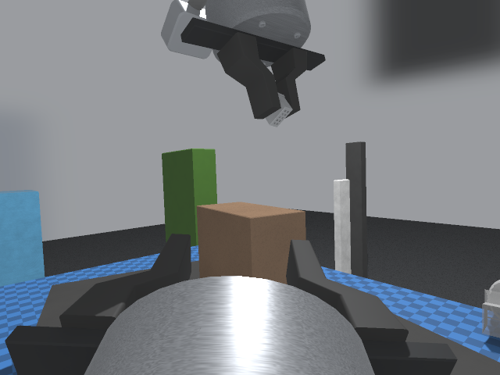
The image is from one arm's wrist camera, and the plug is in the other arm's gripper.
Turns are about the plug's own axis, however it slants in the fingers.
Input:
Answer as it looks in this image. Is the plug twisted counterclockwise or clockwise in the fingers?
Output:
clockwise
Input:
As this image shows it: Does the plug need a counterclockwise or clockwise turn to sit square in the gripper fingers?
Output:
counterclockwise
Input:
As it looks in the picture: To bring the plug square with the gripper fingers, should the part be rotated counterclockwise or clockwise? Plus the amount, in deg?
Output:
10° counterclockwise
